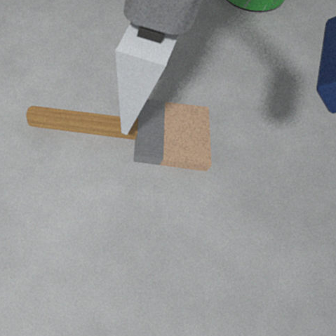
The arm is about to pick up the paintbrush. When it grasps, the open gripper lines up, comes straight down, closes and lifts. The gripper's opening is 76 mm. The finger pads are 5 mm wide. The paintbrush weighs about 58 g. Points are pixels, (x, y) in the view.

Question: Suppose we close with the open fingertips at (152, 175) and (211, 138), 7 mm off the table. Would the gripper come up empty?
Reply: Yes
